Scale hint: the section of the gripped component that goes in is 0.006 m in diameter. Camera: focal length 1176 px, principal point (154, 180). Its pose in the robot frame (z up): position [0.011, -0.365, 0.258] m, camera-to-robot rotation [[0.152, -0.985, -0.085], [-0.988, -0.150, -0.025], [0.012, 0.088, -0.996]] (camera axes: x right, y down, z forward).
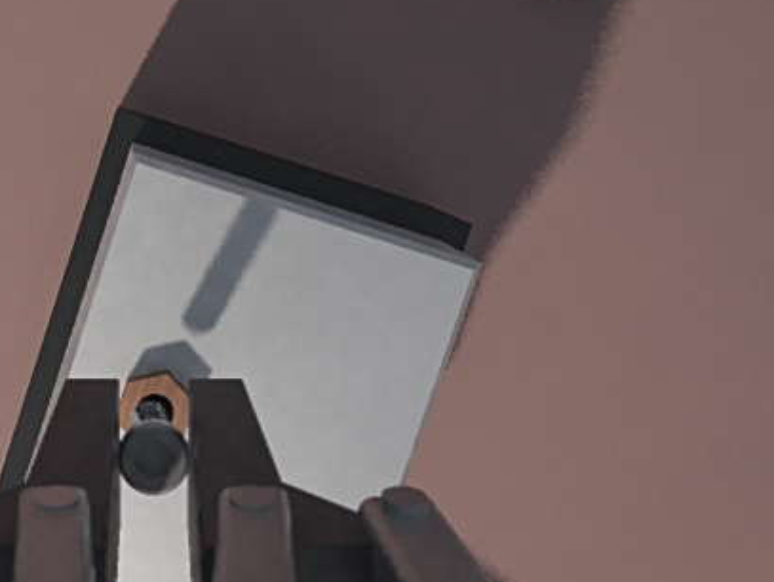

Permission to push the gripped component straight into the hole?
Not yet. Tilt the gripped component's back end 9 degrees away from the camera, pivoting on its tip. Shift the gripped component 1 mm right and 1 mm away from the camera. Then push it straight in.

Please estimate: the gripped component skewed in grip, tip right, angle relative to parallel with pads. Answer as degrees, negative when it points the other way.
-1

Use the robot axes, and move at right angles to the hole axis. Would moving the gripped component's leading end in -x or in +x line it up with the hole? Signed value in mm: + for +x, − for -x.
0

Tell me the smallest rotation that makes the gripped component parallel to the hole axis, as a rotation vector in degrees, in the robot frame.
[1, -9, 0]

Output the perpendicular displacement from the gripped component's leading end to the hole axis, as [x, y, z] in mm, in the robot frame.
[-0.4, -1.1, 0.0]

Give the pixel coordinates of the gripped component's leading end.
(149, 418)

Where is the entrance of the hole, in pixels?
(154, 412)

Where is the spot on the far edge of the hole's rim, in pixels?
(155, 431)

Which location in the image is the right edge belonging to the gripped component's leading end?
(167, 418)

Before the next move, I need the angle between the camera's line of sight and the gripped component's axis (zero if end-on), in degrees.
7

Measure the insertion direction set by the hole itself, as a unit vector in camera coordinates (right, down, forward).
[-0.01, -0.09, 1.00]

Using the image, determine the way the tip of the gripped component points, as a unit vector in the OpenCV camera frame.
[-0.02, 0.07, 1.00]

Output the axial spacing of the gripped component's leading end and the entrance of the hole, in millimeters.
6

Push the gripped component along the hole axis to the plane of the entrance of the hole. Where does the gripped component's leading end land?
(149, 409)

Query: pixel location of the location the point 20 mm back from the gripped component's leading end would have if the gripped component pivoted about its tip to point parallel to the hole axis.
(150, 458)
